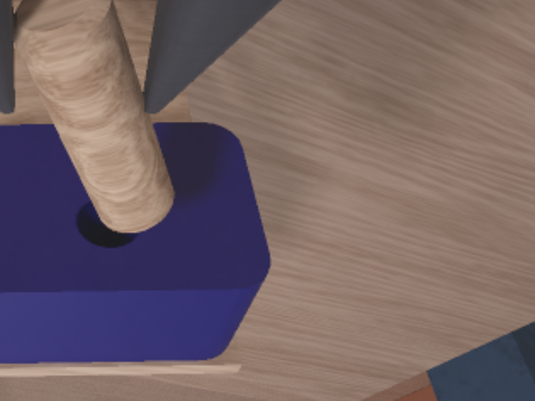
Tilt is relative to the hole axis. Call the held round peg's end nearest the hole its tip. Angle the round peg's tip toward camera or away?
toward

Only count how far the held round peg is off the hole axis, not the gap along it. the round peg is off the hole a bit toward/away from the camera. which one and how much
toward, 17.4 mm

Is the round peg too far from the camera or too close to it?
Too close to the camera, by 17.4 mm.

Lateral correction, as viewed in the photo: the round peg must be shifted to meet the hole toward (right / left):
Left

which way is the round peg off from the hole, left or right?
right

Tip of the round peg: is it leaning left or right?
Right.
